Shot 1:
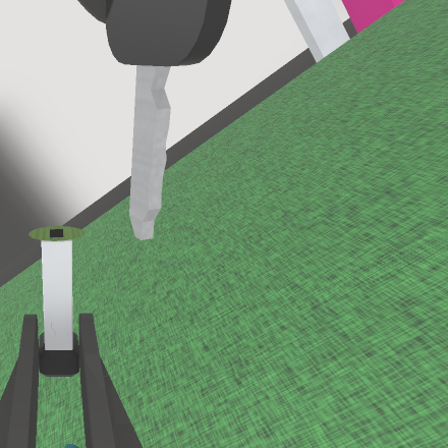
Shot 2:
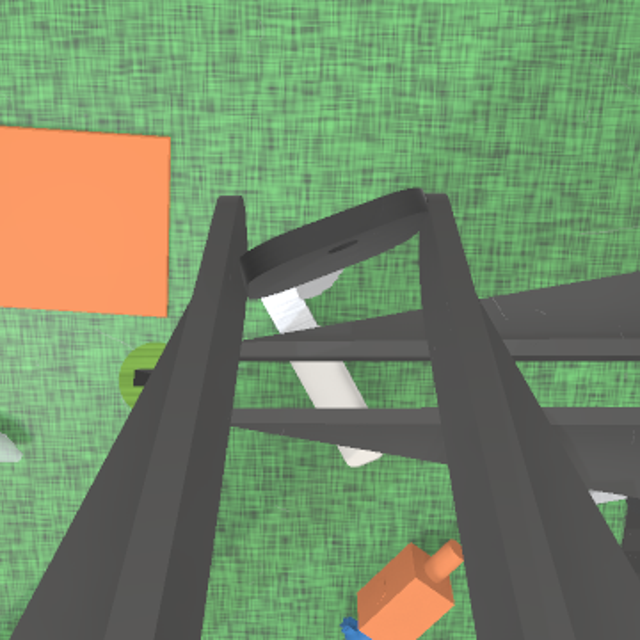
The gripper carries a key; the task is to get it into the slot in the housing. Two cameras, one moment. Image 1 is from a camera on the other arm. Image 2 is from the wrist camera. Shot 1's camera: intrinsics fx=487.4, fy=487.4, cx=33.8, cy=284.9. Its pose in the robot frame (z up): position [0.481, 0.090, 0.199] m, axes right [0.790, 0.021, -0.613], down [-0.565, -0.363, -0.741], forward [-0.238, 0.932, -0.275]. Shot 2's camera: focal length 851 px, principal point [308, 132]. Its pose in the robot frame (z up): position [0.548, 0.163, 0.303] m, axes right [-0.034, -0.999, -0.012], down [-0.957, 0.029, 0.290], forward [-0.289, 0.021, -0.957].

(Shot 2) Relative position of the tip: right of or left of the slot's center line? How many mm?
right, 27.8 mm

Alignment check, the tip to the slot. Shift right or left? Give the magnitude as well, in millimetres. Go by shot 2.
left, 27.8 mm

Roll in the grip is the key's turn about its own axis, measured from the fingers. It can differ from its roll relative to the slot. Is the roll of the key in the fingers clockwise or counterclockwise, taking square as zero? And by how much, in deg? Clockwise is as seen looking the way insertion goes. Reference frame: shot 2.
counterclockwise, 21.2°

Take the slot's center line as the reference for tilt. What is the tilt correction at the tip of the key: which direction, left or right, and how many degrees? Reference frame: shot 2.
Right, 5.1°

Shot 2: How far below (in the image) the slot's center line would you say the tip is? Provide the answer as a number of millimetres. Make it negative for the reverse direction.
-14.0

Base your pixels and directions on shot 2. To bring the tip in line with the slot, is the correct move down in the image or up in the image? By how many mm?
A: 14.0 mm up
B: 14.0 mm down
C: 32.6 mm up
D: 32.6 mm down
B

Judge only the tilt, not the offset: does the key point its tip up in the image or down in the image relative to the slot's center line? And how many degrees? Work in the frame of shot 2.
down, 0.1°

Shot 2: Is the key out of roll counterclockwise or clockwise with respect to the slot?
counterclockwise

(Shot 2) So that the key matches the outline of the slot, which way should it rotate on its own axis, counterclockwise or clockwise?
clockwise

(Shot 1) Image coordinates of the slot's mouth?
[56, 233]

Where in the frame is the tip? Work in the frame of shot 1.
[143, 237]

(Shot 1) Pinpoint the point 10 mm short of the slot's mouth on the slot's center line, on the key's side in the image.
[55, 187]

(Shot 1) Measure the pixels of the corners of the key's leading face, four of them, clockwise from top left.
[134, 236], [146, 234], [152, 238], [140, 240]

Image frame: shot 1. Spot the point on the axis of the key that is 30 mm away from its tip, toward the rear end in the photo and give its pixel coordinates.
[157, 24]

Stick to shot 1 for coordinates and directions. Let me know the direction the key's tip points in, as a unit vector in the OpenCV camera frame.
[0.04, 0.90, 0.44]

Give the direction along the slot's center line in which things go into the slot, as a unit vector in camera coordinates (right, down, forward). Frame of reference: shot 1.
[0.04, 0.93, 0.36]

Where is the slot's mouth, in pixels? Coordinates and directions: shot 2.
[153, 378]

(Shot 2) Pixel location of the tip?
[313, 289]

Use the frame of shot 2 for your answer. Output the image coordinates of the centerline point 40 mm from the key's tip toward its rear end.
[334, 242]

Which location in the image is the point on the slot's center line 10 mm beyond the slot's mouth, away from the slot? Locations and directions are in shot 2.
[141, 374]

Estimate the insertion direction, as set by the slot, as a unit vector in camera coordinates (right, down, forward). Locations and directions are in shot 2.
[0.03, 0.32, 0.95]

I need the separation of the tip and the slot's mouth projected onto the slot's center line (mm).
6.5 mm

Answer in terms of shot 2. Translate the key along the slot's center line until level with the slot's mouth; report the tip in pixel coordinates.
[314, 295]

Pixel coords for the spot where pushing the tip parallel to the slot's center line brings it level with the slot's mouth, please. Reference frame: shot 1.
[142, 275]

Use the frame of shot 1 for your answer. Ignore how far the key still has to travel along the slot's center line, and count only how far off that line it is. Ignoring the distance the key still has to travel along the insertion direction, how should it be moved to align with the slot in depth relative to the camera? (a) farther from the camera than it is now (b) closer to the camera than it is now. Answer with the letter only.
a

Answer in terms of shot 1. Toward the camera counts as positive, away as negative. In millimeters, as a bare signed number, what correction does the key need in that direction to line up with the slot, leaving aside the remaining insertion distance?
-26.7
